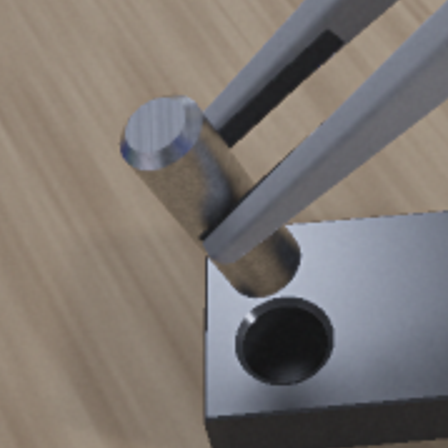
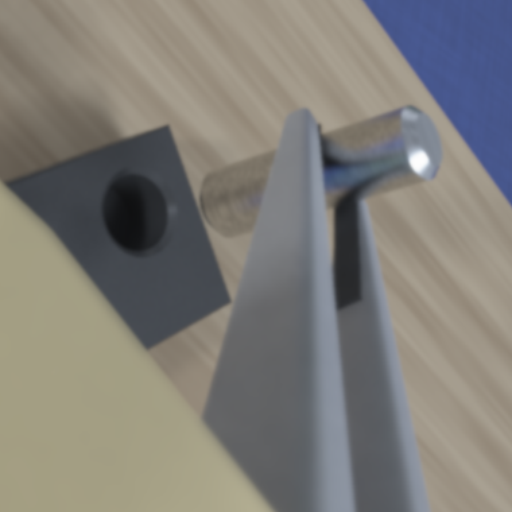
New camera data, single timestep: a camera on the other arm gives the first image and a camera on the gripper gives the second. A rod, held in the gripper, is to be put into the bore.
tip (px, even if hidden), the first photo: (268, 268)
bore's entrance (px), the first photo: (284, 340)
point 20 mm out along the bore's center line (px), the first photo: (274, 280)
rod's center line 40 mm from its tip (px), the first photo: (167, 140)
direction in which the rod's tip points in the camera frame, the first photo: [0.30, 0.58, 0.76]
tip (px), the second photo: (215, 205)
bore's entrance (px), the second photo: (140, 211)
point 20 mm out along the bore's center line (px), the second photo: (205, 197)
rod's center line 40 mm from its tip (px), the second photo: (407, 146)
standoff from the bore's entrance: 20.9 mm
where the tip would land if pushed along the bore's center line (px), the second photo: (146, 220)
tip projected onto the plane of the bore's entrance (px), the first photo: (279, 330)

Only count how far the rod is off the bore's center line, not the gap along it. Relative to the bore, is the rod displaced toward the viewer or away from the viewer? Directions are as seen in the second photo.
Away from the viewer

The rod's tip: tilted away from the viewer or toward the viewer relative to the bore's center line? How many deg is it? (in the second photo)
toward, 15°

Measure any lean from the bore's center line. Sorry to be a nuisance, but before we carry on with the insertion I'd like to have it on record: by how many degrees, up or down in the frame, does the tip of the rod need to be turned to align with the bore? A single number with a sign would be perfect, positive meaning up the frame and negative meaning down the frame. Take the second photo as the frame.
+5°

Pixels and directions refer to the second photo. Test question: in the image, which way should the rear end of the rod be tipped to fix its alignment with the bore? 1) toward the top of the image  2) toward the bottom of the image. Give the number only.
2
